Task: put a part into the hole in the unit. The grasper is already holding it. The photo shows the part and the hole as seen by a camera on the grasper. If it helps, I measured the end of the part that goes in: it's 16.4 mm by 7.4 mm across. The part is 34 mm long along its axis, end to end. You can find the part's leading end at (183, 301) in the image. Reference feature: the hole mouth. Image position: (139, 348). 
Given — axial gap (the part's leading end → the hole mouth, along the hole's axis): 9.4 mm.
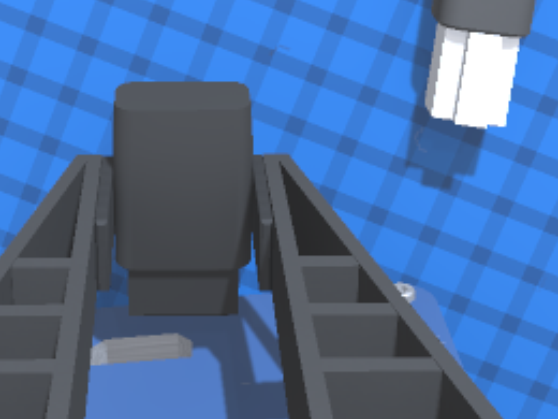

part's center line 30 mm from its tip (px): (182, 121)
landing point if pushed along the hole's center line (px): (190, 359)
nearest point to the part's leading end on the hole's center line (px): (132, 292)
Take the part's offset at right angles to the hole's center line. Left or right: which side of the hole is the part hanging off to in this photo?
right
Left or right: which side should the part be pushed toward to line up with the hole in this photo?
left
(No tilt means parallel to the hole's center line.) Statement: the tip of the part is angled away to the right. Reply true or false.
false
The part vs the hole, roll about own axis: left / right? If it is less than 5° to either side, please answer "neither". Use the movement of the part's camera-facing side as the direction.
neither
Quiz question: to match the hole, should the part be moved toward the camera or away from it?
Away from it
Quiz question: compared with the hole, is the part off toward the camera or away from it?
Toward it
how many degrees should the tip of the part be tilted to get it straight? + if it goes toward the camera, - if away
+9°
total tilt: 11°
